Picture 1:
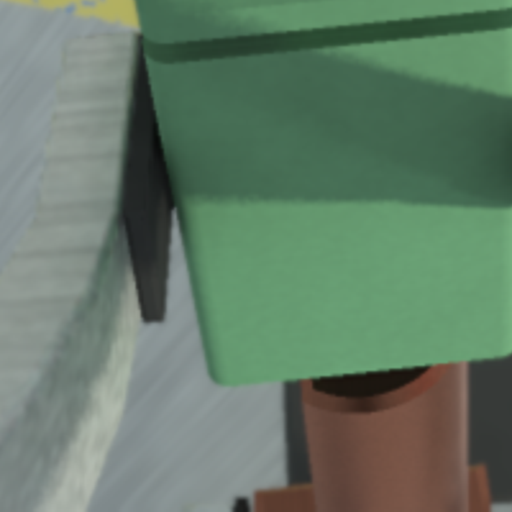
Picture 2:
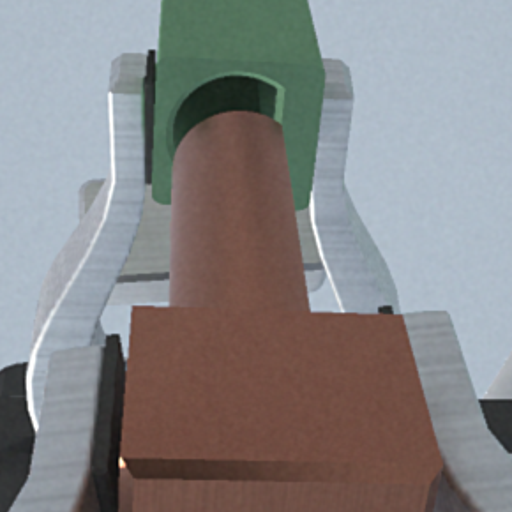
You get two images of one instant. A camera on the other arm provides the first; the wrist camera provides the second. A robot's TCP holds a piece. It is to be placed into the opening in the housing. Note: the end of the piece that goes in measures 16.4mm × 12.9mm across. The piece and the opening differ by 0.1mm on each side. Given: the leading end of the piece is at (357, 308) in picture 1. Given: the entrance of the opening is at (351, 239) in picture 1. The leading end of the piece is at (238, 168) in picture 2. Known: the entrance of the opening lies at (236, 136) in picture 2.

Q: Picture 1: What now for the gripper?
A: It's lined up and straight, so push it straight in.
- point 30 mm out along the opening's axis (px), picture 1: (370, 455)
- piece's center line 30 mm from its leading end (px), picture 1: (373, 506)
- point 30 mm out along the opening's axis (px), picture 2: (245, 262)
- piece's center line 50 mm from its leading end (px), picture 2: (260, 443)
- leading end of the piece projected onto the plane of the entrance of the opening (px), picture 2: (236, 136)
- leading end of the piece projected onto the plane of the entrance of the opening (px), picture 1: (351, 239)
